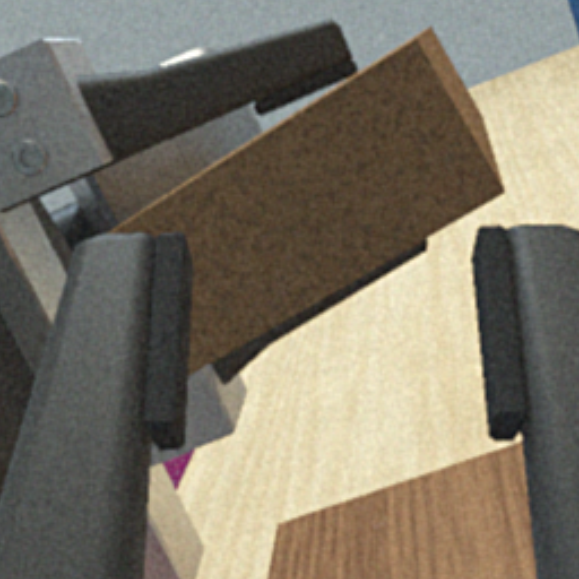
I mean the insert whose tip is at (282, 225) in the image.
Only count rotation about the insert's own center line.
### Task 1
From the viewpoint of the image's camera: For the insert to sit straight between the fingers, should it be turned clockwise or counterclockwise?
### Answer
clockwise
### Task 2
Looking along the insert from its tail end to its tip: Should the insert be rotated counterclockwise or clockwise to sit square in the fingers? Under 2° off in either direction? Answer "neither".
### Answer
counterclockwise
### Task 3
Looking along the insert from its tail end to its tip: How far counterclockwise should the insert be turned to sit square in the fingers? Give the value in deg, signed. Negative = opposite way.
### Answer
8.6
